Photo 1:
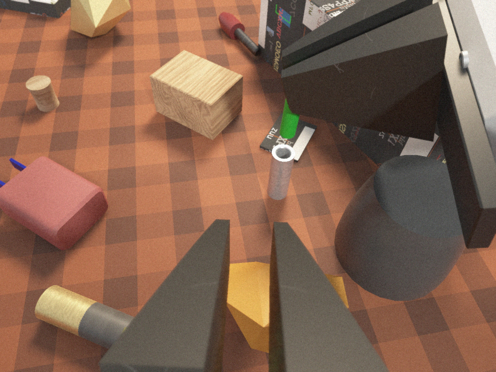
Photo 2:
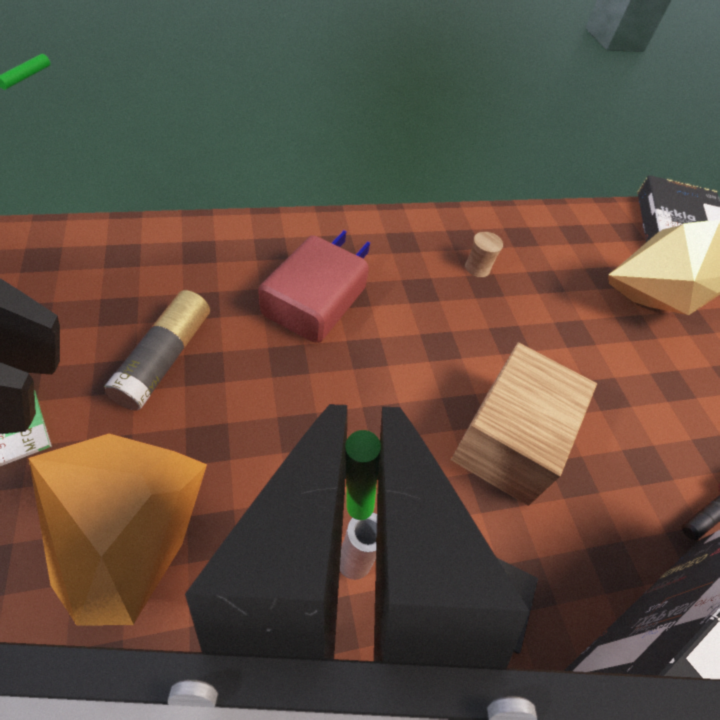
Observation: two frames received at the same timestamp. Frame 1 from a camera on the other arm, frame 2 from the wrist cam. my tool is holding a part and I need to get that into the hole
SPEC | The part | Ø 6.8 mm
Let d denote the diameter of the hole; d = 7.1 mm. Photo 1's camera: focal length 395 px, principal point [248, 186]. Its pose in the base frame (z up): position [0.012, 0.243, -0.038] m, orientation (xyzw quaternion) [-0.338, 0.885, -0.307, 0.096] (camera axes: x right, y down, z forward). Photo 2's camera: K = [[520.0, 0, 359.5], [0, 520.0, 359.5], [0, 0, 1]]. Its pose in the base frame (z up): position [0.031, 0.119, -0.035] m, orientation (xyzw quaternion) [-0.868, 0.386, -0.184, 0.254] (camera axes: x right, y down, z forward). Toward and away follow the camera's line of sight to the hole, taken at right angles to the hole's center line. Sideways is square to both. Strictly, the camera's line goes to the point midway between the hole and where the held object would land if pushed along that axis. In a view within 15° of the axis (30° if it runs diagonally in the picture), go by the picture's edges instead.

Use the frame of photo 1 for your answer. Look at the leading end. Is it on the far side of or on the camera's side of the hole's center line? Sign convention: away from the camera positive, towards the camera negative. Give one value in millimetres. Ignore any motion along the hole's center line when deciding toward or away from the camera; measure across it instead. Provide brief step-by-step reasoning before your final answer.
Photo 1: leading end at [287, 132], hole at [283, 152]
Photo 2: leading end at [360, 506], hole at [367, 531]
Let g be the gap along the axis, d the offset away from photo 1's camera, and s the offset to the right in photo 1
s ≈ 0.3 mm
In photo 1 it looks 8.9 mm out along the axis: 0.68 g + 0.73 d = 8.9
In photo 2 it looks -4.0 mm across the axis (right is positive): 0.97 d + 0.25 s = -4.0
Solving: g = 17.6 mm, d = -4.2 mm
Final answer: -4.2

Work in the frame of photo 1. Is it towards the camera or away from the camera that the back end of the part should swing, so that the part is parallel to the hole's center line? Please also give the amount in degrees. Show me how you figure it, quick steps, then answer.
If it were straight, the part would be seen about 46° from end-on
It's seen about 40° from end-on
Its back end leans 46 - 40 = 6° towards the camera, so its leading end points away from the camera
Final answer: 6° away

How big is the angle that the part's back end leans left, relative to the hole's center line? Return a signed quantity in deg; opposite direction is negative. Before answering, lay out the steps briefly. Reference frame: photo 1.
Leading end at [287, 132]
10 mm back along its center line: [290, 117]
If it were straight, that would be at [290, 115]
The difference has a component of 0.8 px right
At about 2.43 px/mm, that's 0.8 / 2.43 = 0.3 mm
Its back end leans asin(0.3 / 10) = 2° that way, so its leading end points left
Final answer: -2

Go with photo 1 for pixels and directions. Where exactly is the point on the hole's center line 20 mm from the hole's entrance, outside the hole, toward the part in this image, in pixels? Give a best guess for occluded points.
[288, 121]

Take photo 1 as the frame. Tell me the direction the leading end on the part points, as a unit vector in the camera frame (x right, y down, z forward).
[-0.05, 0.52, 0.85]

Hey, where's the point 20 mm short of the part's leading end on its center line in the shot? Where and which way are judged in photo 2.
[361, 474]

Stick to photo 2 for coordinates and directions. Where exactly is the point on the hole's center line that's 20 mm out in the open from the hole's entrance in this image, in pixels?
[378, 505]

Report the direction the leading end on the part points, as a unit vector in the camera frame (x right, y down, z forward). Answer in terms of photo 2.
[-0.01, 0.58, 0.82]

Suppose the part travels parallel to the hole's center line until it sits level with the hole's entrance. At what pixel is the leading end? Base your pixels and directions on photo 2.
[352, 529]

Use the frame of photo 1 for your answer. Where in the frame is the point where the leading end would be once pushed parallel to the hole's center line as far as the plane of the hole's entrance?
[283, 159]
